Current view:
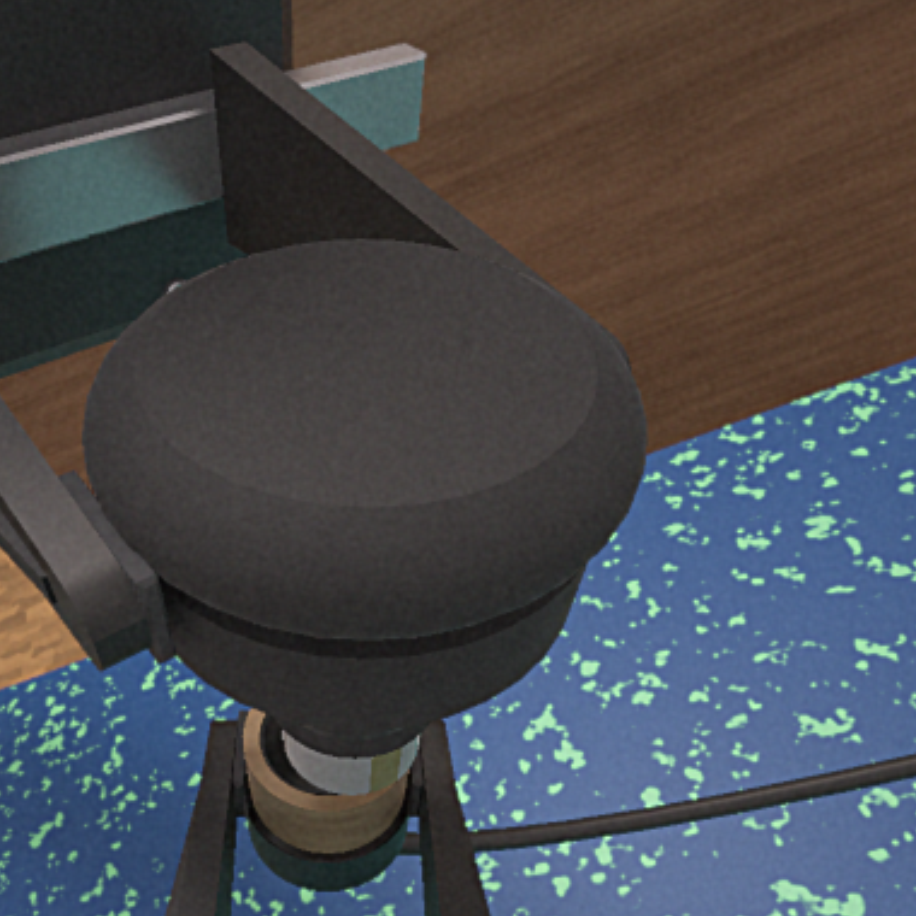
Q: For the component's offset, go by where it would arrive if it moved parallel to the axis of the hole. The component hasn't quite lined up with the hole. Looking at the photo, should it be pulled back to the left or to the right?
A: It should be pulled back to the left.
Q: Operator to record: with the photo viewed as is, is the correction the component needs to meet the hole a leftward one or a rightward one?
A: Leftward
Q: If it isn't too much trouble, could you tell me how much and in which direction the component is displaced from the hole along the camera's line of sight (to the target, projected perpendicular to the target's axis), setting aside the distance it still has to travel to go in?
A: 4.1 mm toward the camera
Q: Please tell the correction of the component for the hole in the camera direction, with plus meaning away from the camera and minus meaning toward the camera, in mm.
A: +4.1 mm
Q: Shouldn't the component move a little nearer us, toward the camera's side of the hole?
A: No
